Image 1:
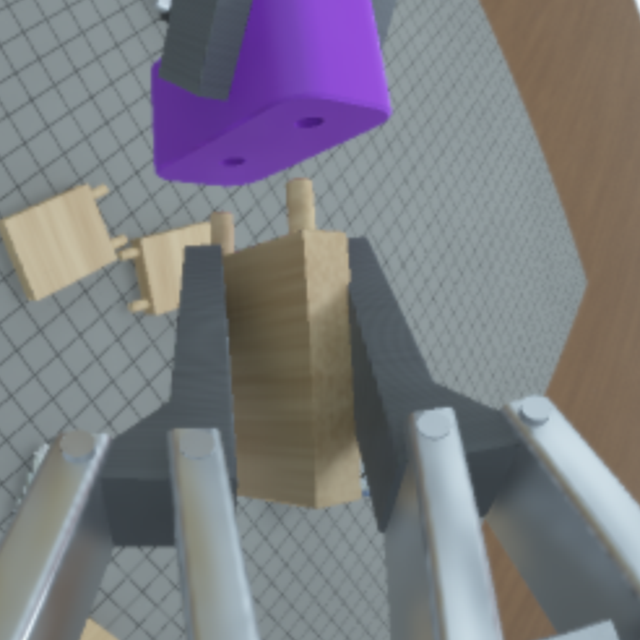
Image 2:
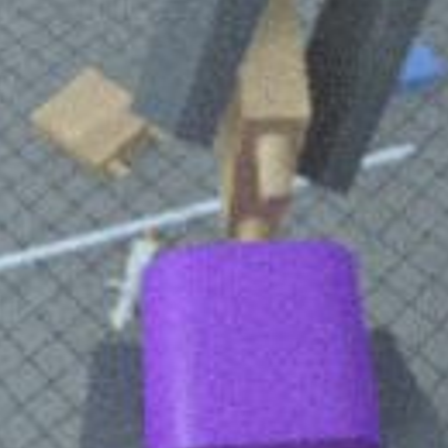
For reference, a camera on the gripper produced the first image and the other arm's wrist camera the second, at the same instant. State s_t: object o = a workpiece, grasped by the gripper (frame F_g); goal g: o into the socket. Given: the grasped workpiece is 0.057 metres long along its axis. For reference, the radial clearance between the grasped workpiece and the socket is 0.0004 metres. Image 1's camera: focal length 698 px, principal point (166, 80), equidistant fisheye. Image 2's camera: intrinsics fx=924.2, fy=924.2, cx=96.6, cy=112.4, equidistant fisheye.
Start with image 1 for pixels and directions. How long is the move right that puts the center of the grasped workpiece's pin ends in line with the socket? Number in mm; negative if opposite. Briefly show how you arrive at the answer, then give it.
Tip at (257, 198), socket at (268, 143)
Gap along the axis ≈ 11.4 mm
Pushed straight in, it lands at (252, 142)
Its miss has a component of 16.2 px left
Scale that way ≈ 4.98 px/mm
Offset = 16.2 / 4.98 = 3.3 mm
=> 3.3
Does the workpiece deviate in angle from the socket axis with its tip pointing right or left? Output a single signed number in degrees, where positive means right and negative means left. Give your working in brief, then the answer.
Tip at (257, 198)
50 mm back along its center line: (268, 459)
If it were straight, that would be at (275, 458)
The difference has a component of 7.9 px left
At about 5.51 px/mm, that's 7.9 / 5.51 = 1.4 mm
Its back end leans asin(1.4 / 50) = 2° that way, so its tip points right
=> 2
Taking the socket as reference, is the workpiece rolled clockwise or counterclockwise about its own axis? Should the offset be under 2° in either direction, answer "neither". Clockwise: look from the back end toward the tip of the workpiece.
neither
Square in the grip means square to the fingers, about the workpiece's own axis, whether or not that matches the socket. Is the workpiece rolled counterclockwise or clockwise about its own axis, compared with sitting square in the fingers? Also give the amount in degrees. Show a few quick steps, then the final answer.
Across its tip, its midline runs from (247, 196) to (266, 199)
Square in the fingers, that would run from (245, 198) to (269, 197)
So it's rolled about 31° clockwise
=> 31° clockwise
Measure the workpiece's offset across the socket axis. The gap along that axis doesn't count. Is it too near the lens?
Yes
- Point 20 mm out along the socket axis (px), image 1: (277, 241)
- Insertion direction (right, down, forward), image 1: [-0.05, -0.91, 0.40]
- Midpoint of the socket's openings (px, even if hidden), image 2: (249, 311)
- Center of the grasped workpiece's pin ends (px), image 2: (266, 243)
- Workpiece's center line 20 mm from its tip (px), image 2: (258, 133)
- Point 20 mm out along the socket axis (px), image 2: (238, 193)
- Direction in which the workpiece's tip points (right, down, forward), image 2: [-0.02, 0.82, -0.56]
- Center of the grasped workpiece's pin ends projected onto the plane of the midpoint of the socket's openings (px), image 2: (274, 311)
